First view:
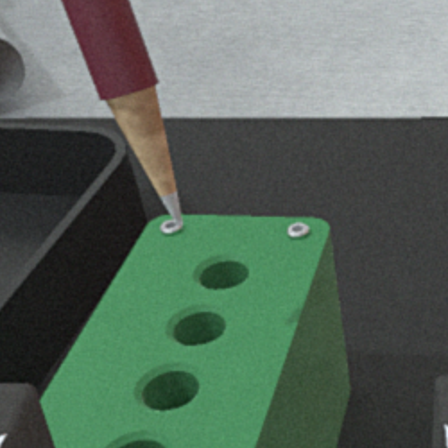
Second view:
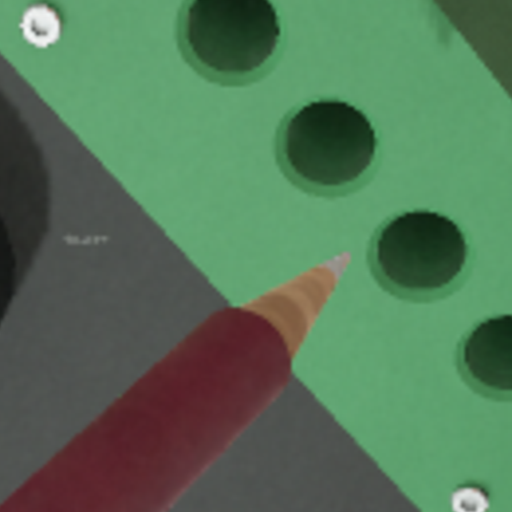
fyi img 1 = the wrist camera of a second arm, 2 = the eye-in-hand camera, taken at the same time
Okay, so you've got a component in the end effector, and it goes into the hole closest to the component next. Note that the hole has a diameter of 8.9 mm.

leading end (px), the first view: (180, 225)
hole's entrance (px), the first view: (198, 324)
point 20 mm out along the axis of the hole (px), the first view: (170, 222)
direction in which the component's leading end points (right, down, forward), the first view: [0.25, 0.87, 0.42]
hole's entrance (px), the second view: (328, 147)
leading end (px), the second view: (346, 255)
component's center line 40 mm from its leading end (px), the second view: (113, 481)
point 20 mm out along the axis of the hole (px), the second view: (304, 242)
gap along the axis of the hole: 21.5 mm
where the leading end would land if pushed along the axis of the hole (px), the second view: (368, 152)
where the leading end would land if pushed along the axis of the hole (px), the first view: (209, 335)
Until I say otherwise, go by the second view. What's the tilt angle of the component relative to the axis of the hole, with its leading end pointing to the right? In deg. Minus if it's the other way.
19
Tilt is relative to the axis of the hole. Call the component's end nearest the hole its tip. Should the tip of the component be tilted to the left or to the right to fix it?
The tip should be tilted to the left.
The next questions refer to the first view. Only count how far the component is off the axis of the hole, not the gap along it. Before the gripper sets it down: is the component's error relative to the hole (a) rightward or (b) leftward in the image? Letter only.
a
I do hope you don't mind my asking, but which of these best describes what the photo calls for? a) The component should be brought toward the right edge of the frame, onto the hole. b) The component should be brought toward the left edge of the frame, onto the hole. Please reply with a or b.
b
